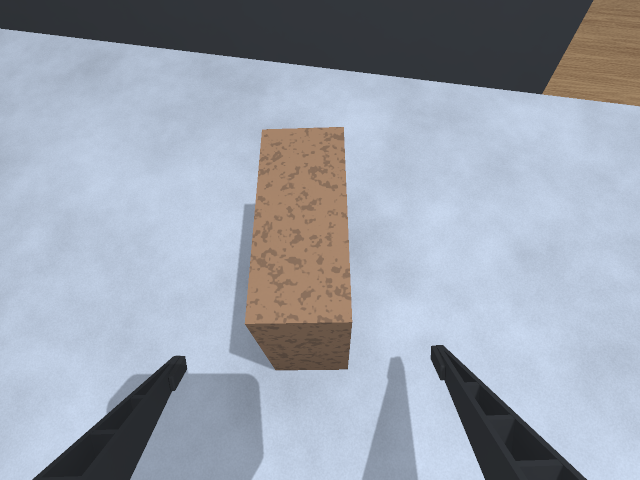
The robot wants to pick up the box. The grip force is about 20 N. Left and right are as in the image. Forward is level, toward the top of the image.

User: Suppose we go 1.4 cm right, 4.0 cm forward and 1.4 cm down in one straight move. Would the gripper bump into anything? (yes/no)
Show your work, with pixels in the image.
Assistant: Path of the gripper's tip: [307, 357] to [341, 276]
Height above the table: 3.7 cm to 2.3 cm
Nothing is in the way.
Answer: no
